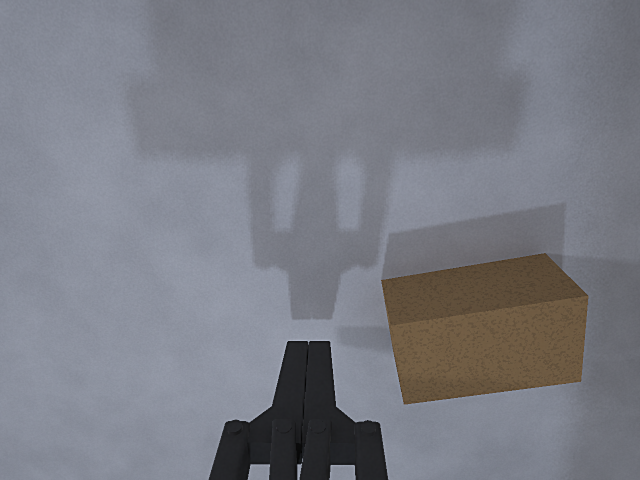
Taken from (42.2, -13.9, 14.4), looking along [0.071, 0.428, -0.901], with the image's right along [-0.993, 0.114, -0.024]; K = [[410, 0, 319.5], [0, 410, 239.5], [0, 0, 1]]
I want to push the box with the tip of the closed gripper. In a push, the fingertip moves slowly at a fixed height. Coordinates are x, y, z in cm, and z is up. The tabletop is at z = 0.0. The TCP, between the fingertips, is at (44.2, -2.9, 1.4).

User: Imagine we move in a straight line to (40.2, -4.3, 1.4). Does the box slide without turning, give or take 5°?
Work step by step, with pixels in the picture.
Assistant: The push goes from (308, 350) to (410, 314).
In the picture, it goes mostly right.
The center of mass is at (475, 327).
The push's line passes above the center of mass.
Pushing right, above the center of mass, turns it clockwise.
Answer: No

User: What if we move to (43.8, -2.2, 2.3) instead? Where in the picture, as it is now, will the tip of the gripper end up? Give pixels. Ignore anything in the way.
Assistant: (321, 378)

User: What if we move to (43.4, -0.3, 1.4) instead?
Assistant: (336, 396)
